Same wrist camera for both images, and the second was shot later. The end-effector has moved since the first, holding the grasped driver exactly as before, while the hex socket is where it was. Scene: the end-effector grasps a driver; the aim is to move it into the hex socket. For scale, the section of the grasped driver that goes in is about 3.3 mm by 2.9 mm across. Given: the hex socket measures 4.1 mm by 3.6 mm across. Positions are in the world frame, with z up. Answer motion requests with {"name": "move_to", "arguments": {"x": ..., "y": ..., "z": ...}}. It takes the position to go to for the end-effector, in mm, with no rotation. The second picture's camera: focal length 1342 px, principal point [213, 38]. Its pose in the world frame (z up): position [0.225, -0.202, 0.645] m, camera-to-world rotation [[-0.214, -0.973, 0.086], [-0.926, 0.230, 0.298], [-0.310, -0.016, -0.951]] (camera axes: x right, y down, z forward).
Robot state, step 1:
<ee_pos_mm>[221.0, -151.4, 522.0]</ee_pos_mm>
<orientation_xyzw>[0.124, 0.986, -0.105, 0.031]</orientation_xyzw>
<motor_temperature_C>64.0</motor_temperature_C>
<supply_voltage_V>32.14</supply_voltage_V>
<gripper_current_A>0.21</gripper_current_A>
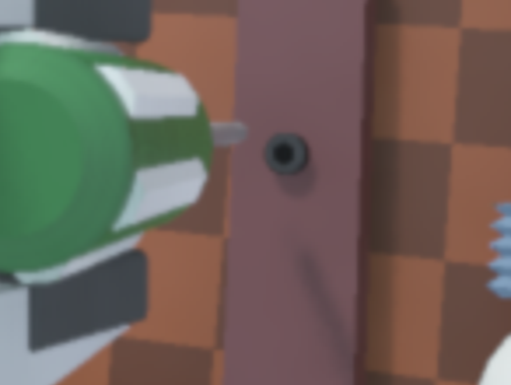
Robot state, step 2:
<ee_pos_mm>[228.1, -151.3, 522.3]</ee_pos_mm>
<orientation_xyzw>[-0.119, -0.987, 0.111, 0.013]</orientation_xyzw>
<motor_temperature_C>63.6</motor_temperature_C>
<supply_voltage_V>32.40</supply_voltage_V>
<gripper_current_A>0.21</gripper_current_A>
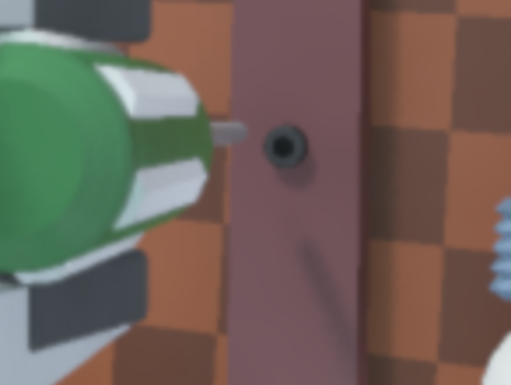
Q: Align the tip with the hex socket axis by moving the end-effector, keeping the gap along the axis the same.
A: {"name": "move_to", "arguments": {"x": 224.3, "y": -154.6, "z": 522.3}}
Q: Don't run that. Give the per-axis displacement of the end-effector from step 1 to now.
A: [7.1, 0.1, 0.3]
